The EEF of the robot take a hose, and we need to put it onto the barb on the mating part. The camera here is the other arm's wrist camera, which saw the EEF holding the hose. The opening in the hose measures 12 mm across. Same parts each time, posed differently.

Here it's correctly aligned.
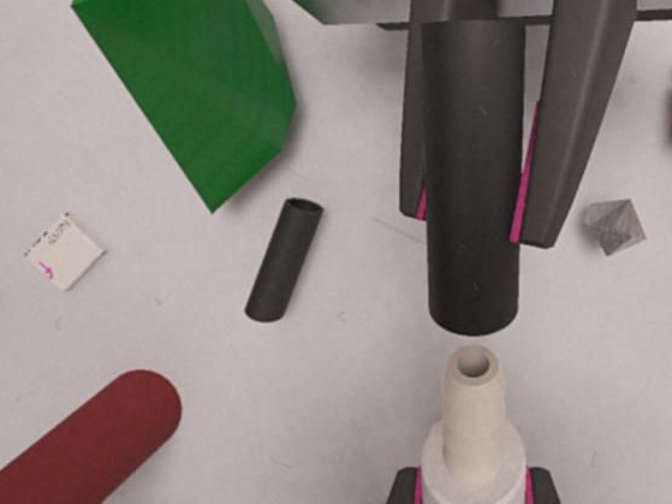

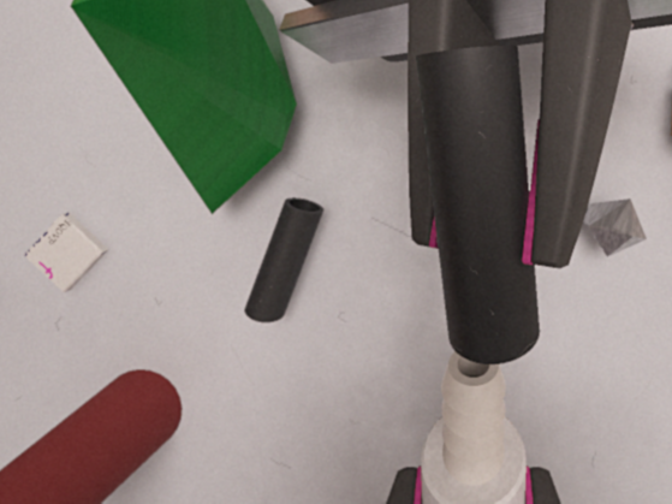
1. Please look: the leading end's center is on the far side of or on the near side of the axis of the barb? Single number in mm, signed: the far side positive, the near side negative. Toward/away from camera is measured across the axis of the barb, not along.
-1.8
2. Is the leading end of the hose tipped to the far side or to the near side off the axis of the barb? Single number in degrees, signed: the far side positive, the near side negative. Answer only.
-3
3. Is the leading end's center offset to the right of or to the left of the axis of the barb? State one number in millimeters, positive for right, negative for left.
3.5
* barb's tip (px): (473, 364)

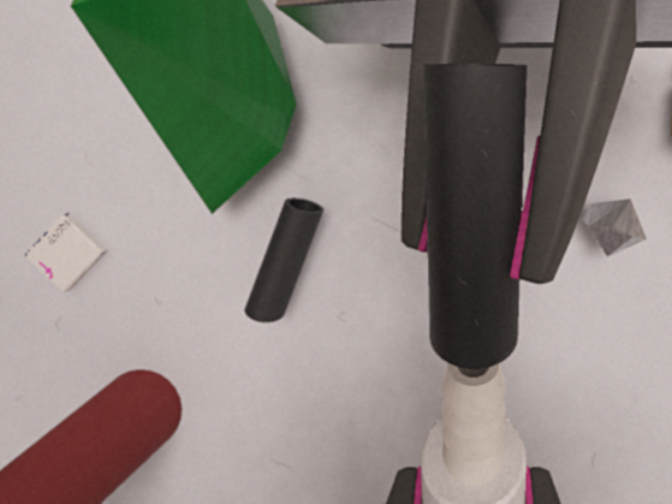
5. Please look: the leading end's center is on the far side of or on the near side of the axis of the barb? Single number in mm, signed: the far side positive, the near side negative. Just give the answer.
0.0
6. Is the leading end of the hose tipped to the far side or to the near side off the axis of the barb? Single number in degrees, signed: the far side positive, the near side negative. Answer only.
0
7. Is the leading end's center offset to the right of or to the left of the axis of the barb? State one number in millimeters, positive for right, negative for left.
0.1
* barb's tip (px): (473, 364)

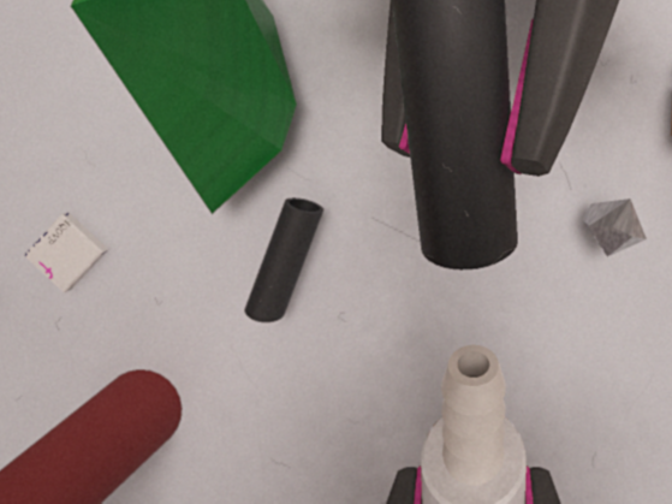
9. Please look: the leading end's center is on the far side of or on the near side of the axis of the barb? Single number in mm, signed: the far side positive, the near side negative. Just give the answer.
-2.3
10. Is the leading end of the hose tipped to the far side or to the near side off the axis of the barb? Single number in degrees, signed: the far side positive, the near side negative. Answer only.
1
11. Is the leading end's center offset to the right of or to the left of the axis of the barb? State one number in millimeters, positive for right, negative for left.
-0.6
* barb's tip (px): (473, 364)

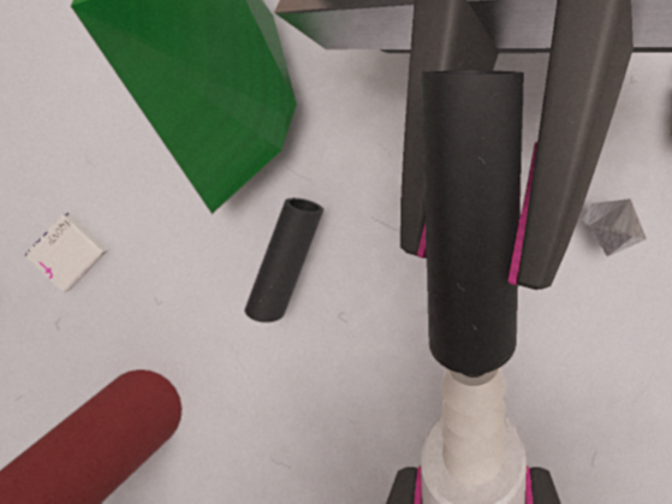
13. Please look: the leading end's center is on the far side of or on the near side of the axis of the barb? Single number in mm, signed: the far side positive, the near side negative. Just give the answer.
0.0
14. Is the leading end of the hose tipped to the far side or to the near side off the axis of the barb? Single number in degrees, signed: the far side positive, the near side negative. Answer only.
0
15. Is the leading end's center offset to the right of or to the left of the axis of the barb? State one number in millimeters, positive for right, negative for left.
-0.1
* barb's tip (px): (473, 364)

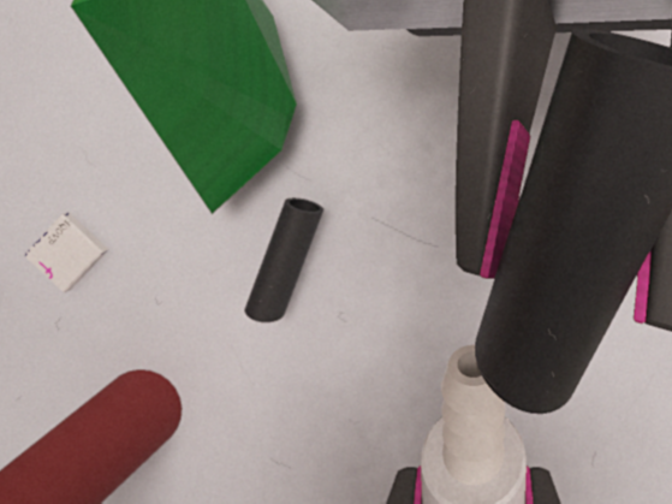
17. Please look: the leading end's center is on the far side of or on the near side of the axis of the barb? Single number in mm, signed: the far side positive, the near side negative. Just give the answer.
-8.9
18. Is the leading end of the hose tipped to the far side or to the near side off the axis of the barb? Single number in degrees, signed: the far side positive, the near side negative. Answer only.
13
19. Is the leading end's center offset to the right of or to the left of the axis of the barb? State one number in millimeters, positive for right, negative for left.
8.3
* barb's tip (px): (473, 364)

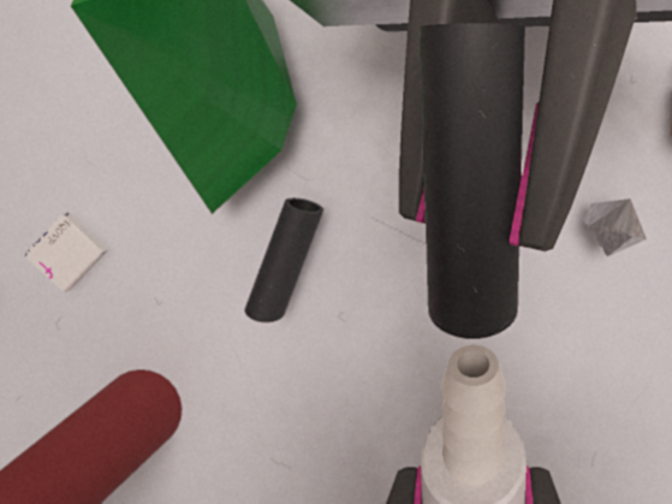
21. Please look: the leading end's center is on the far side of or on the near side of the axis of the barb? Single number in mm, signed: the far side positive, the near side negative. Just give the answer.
-0.1
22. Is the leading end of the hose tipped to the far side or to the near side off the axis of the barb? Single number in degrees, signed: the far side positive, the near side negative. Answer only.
0
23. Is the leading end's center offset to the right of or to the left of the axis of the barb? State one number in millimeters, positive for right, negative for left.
-0.1
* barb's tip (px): (473, 364)

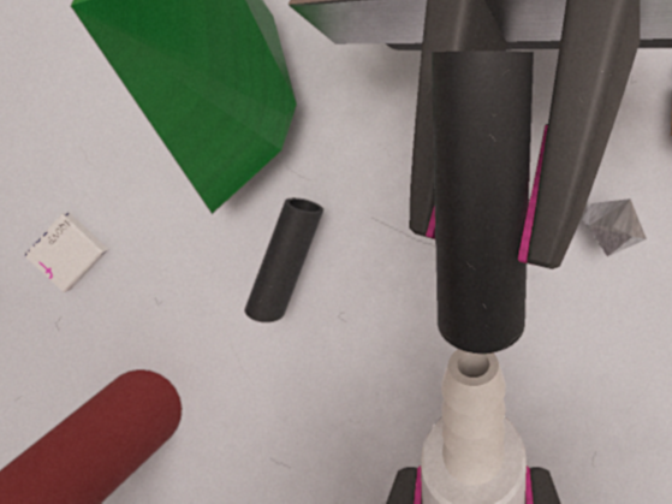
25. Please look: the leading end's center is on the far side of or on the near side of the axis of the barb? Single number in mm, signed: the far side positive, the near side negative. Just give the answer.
0.9
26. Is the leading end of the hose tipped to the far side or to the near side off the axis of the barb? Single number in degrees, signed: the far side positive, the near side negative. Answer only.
0
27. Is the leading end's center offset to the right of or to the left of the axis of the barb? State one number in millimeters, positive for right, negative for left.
1.3
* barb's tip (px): (473, 364)
